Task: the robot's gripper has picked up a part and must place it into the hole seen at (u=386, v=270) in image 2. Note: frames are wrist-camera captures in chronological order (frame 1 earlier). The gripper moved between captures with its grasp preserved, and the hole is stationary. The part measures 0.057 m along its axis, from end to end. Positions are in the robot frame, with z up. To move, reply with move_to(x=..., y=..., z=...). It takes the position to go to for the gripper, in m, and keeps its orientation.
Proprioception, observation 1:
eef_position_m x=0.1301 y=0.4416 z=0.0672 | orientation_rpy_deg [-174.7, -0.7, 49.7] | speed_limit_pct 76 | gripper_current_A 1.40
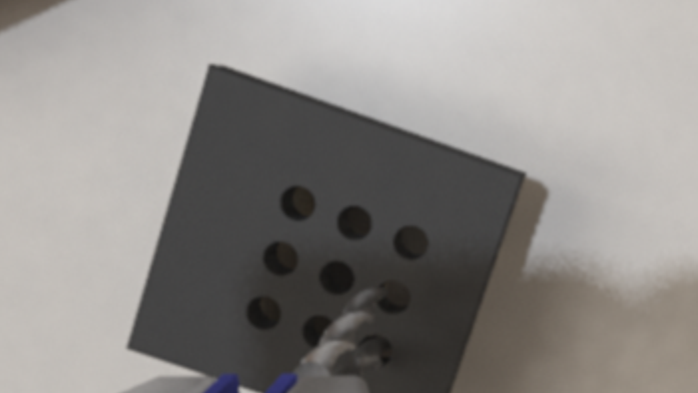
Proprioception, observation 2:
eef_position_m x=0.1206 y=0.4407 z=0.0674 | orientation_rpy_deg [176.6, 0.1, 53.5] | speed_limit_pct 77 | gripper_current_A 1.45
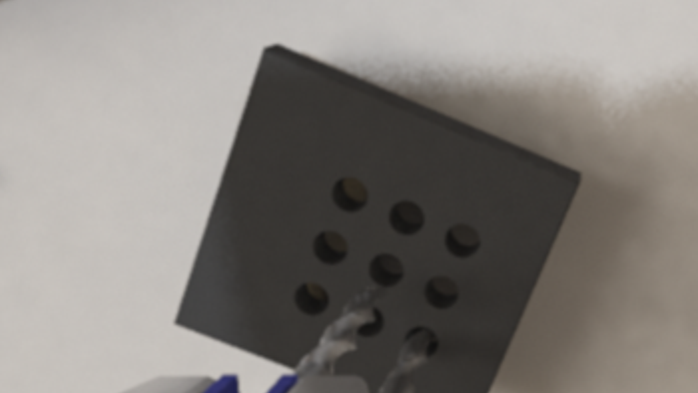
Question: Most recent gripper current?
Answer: 1.45 A

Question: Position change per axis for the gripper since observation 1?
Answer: x=-0.0095 y=-0.0009 z=0.0002

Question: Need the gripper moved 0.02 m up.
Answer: move_to(x=0.1206, y=0.4407, z=0.0874)
